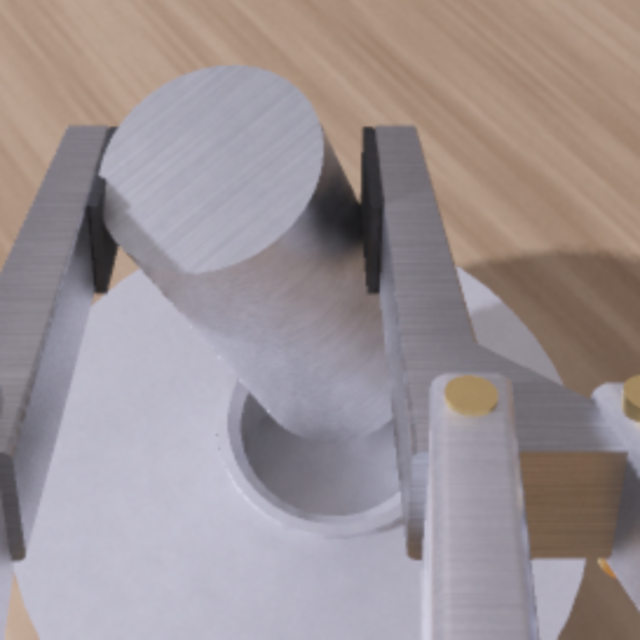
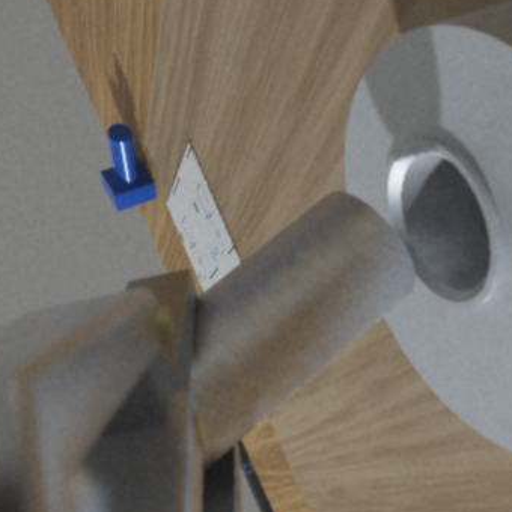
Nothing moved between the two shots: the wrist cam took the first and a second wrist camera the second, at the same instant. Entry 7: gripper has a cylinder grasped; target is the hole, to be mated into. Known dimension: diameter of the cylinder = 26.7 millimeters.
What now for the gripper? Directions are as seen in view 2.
Swing the cylinder's back end 17° up in the image, pivoting on its tip. Move the cylinder 1.6 mm down in the image and 2.9 mm closer to the camera. Then slide it straight in.
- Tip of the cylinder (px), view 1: (336, 355)
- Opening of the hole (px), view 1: (333, 418)
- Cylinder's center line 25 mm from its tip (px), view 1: (292, 289)
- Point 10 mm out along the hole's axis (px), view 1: (335, 389)
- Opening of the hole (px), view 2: (434, 226)
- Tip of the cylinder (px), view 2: (367, 244)
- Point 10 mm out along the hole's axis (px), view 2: (394, 242)
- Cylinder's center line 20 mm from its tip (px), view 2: (296, 303)
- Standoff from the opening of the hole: 14.5 mm
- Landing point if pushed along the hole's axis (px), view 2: (425, 222)
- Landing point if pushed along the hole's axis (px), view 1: (334, 399)

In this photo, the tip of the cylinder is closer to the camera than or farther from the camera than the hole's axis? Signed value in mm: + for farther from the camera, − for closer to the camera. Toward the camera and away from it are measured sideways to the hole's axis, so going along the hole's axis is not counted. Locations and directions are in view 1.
3.3
